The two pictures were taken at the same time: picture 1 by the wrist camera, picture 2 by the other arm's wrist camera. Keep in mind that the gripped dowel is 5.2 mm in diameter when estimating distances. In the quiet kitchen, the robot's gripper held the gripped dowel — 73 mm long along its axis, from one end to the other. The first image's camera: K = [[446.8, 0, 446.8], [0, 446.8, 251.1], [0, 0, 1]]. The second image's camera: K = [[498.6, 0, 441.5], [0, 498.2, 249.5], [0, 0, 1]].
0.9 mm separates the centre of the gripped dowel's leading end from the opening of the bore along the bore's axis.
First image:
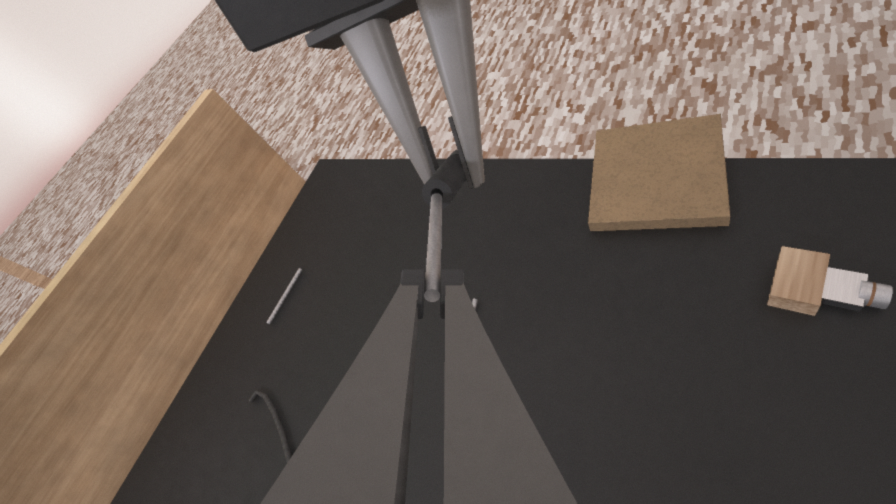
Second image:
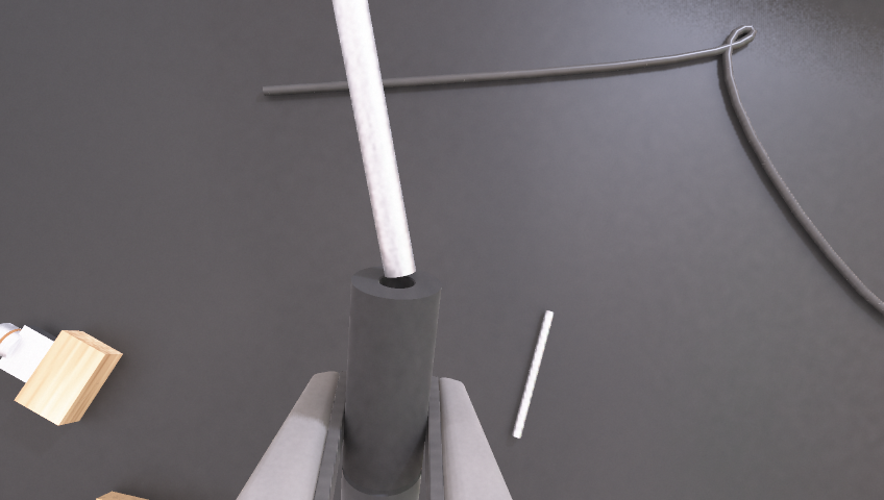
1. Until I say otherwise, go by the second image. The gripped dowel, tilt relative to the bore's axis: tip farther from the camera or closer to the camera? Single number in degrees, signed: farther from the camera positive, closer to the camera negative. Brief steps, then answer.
If it were straight, the gripped dowel would be seen about 69° from end-on
It's seen about 77° from end-on
Its tail end leans 77 - 69 = 8° farther from the camera, so its tip points closer to the camera
Answer: -8

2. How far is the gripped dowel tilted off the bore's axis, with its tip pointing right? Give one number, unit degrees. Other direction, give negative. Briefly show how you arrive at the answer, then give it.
Tip at (400, 273)
30 mm back along its center line: (365, 86)
If it were straight, that would be at (415, 83)
The difference has a component of 50.4 px left
At about 6.67 px/mm, that's 50.4 / 6.67 = 7.6 mm
Its tail end leans asin(7.6 / 30) = 15° that way, so its tip points right
Answer: 15
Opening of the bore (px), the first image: (436, 194)
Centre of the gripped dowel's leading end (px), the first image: (436, 198)
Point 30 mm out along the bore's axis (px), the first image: (414, 223)
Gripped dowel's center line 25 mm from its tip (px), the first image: (435, 224)
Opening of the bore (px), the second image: (396, 281)
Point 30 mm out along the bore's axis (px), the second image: (411, 89)
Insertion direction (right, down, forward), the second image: [-0.10, 0.95, 0.30]
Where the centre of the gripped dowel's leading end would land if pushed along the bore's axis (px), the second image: (400, 278)
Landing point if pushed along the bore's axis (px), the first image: (437, 197)

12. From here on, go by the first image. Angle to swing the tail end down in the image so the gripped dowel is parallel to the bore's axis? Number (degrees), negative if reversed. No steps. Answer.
-1
